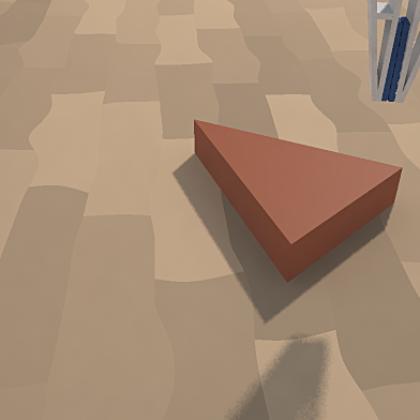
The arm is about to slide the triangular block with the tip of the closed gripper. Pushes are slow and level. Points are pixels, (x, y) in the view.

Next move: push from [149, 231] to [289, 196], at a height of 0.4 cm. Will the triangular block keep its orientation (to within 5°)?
Yes

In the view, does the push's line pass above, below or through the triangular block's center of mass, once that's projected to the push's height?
Through it

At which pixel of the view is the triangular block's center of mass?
[290, 188]

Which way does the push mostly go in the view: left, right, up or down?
right
